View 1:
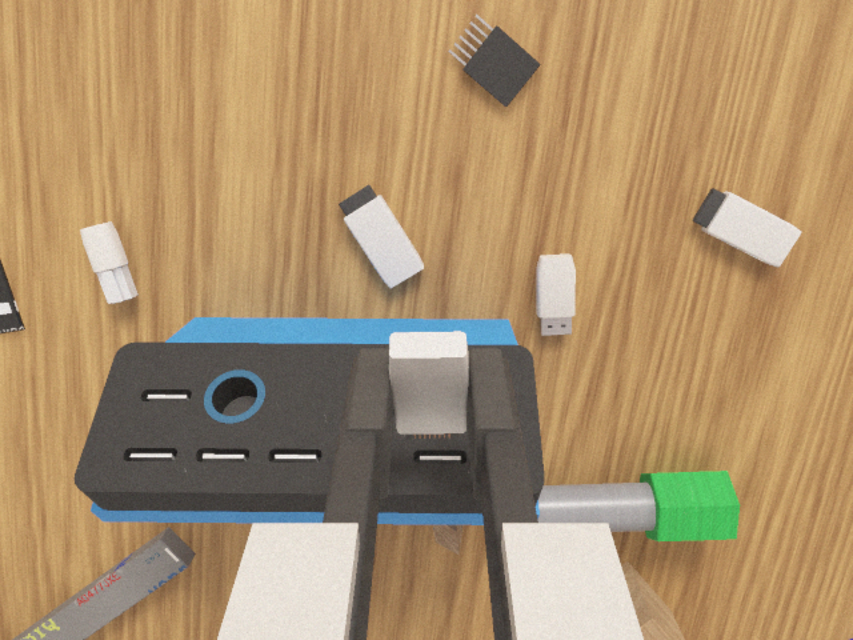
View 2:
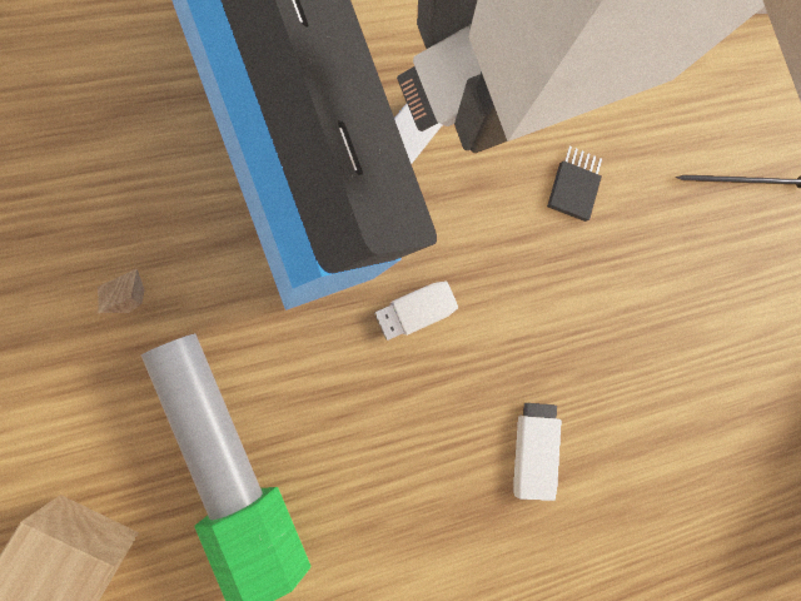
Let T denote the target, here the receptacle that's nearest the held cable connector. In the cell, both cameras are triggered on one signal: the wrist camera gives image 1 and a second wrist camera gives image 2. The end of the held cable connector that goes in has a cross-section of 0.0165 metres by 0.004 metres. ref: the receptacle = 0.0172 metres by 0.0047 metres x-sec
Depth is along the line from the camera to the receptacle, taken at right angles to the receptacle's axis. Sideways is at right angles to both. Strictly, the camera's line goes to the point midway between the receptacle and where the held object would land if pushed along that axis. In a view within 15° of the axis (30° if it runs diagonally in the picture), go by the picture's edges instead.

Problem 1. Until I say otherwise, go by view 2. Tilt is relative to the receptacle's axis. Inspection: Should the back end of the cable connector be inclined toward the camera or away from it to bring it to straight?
The back end should be inclined 2.4° toward the camera.

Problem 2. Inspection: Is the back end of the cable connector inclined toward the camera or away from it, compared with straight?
The back end is inclined 2.4° away from the camera.

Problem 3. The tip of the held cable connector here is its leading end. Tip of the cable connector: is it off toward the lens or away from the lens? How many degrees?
Toward the lens, 2.4°

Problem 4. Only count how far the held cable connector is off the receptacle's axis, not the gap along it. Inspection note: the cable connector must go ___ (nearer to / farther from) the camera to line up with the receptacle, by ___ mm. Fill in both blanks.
Farther from, 1.7 mm

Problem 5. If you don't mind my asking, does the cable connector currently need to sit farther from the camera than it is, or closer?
farther

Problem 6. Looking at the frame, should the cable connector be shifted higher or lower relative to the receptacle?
Lower

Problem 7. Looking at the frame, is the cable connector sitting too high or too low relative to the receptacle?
Too high

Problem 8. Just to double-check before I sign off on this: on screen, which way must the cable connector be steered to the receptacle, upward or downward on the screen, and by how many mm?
Downward, 3.2 mm
